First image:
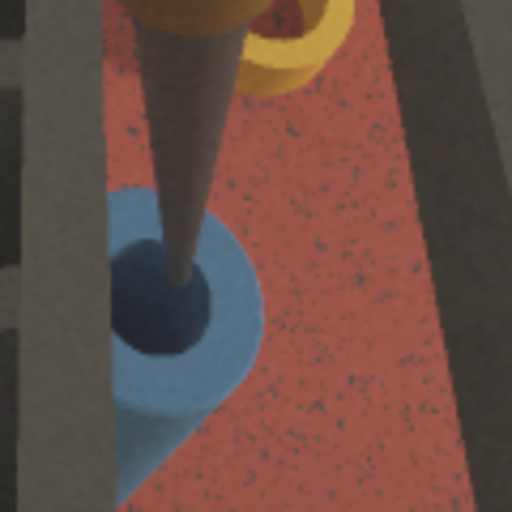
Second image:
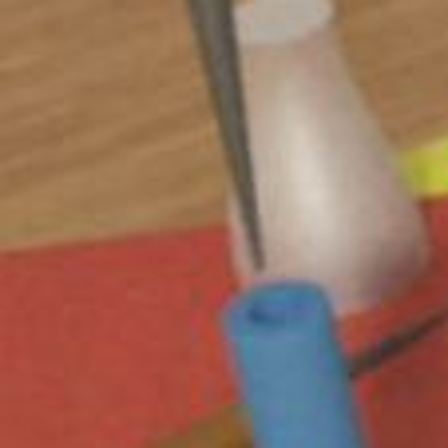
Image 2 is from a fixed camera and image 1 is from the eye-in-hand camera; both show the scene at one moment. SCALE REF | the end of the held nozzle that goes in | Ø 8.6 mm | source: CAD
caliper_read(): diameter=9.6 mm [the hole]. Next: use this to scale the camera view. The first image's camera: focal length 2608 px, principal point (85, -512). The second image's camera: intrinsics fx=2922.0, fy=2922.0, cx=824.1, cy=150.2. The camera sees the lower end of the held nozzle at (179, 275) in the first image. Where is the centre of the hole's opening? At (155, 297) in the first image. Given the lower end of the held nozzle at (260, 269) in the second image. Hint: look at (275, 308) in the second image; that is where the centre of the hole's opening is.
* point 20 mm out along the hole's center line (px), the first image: (240, 198)
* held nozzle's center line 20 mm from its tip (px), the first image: (183, 174)
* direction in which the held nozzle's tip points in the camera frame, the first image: [0.01, 0.60, 0.80]
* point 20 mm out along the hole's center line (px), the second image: (251, 209)
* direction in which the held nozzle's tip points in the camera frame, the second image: [0.14, 0.97, 0.22]
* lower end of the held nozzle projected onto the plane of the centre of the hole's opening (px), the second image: (269, 306)
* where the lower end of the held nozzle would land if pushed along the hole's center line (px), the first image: (148, 311)

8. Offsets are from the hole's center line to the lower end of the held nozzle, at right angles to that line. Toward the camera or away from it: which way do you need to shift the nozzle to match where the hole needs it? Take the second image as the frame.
Toward

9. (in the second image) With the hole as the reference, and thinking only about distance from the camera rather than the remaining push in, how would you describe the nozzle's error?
Further from the camera than the target

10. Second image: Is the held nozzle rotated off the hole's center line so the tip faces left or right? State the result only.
left

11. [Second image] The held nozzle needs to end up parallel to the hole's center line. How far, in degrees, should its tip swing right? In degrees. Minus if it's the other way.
3

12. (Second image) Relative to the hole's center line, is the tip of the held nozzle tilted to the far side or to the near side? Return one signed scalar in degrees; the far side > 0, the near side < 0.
-18

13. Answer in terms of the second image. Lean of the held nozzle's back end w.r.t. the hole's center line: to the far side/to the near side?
far side

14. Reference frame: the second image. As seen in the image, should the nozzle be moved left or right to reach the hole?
Right
